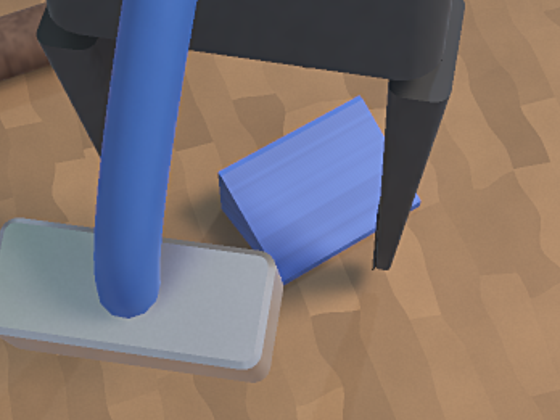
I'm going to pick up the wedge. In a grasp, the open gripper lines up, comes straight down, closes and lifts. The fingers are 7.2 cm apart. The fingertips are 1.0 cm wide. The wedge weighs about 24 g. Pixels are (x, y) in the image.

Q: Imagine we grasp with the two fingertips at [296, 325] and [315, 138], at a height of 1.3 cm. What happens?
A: A finger hits the wedge on the way in.
